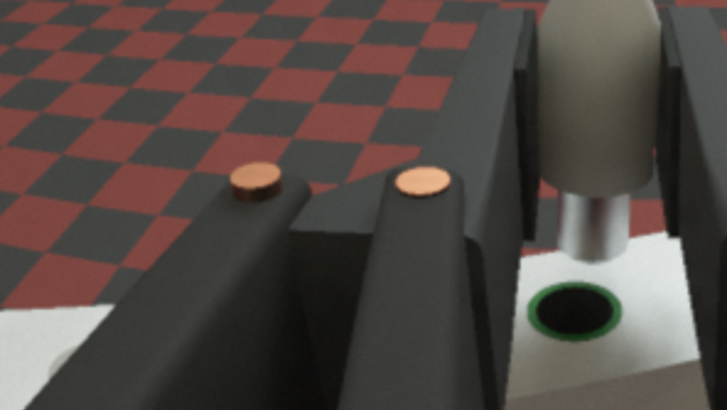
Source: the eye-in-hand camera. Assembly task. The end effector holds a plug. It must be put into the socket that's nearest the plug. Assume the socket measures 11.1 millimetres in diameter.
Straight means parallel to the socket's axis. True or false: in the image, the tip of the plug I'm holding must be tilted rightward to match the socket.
True
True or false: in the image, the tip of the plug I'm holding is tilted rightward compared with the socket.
False
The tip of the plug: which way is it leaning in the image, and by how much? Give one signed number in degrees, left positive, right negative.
2.2°
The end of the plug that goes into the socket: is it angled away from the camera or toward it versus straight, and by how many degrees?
Toward the camera, 3.2°
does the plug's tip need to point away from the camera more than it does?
yes
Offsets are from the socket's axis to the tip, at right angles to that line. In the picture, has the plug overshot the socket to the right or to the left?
It has overshot to the right.
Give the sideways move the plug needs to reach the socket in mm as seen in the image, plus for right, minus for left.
-2.8 mm
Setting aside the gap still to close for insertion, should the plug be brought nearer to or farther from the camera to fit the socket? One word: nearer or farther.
nearer
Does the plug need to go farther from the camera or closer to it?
Closer to the camera, by 8.1 mm.
